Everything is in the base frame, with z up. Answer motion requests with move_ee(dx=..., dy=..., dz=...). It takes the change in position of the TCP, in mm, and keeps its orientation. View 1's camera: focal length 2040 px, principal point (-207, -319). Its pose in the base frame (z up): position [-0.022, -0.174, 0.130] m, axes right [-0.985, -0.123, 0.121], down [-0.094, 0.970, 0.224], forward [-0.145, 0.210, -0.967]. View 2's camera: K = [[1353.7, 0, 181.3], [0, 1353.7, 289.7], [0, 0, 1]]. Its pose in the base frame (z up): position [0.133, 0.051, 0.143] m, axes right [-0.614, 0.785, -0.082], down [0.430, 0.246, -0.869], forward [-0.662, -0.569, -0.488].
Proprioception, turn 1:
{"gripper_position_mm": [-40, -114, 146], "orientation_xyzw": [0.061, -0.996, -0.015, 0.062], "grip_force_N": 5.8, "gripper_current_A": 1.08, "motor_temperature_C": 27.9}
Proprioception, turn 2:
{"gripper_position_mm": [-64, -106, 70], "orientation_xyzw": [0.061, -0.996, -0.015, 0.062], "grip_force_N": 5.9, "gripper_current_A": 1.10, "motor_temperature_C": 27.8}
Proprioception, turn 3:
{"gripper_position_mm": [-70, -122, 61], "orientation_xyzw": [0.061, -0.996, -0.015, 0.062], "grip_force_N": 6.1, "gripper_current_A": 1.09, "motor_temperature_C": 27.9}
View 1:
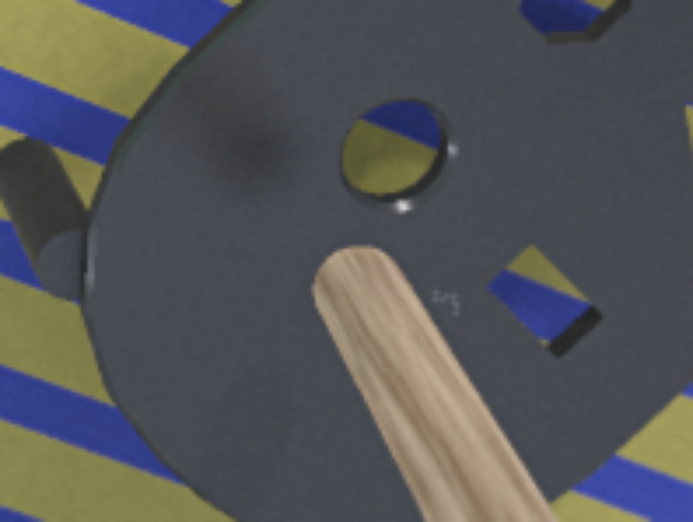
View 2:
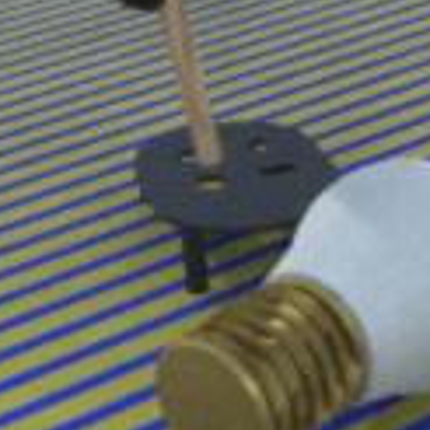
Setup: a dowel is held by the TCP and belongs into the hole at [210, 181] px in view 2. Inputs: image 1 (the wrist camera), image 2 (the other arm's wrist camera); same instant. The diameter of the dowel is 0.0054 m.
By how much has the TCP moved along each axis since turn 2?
[-6, -16, -9]

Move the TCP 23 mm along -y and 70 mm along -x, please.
move_ee(dx=-70, dy=-23, dz=0)

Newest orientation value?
[0.061, -0.996, -0.015, 0.062]
